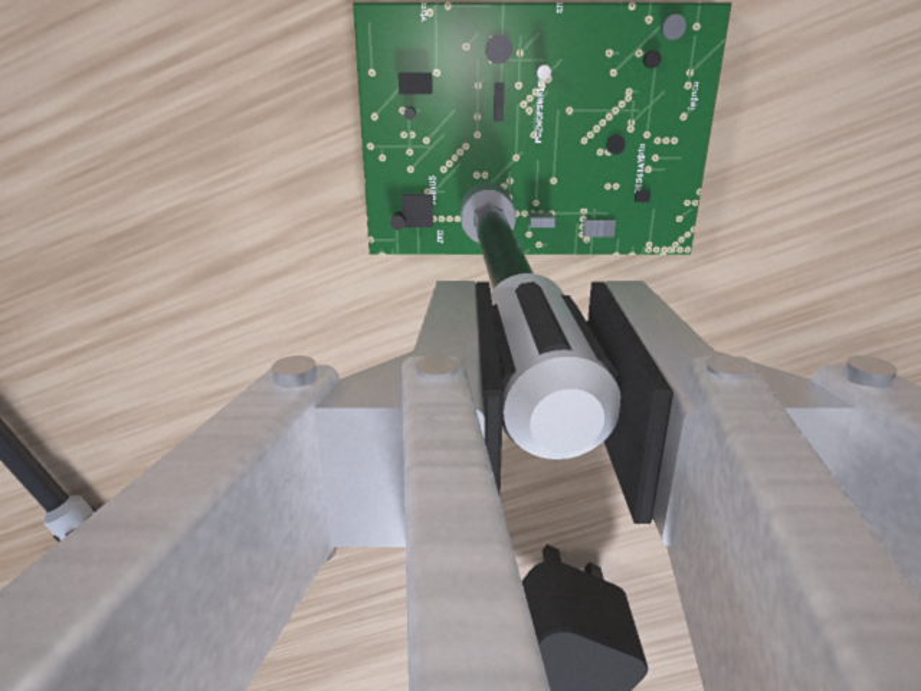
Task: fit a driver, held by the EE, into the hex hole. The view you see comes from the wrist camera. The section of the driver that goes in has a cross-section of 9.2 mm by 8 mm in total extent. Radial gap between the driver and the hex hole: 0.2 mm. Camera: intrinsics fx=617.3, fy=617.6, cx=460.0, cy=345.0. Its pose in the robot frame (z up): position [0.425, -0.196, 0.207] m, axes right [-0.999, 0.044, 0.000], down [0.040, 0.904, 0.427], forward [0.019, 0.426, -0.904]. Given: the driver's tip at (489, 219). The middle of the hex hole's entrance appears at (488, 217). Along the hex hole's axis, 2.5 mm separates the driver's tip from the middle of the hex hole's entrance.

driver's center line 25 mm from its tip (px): (497, 242)
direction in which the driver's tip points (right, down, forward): [-0.05, -0.42, 0.91]
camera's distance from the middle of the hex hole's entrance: 18.6 cm
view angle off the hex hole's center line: 14 deg
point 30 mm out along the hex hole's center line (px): (493, 246)
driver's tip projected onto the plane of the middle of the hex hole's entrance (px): (488, 217)
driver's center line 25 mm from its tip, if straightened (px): (493, 243)
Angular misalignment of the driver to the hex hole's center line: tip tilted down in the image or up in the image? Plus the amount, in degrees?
1 deg down
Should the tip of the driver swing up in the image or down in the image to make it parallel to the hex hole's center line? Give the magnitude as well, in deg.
1 deg up
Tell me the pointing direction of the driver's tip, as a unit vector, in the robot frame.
[0.05, 0.01, -1.00]
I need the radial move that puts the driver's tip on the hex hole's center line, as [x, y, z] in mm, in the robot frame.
[0.1, 0.0, 0.0]
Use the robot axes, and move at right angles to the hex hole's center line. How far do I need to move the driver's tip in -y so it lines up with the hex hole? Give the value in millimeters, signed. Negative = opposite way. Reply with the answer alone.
0
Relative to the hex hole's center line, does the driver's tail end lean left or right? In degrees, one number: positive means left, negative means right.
-3
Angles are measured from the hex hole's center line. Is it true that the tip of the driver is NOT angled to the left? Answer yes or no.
no
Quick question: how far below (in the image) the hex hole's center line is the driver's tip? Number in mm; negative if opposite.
0
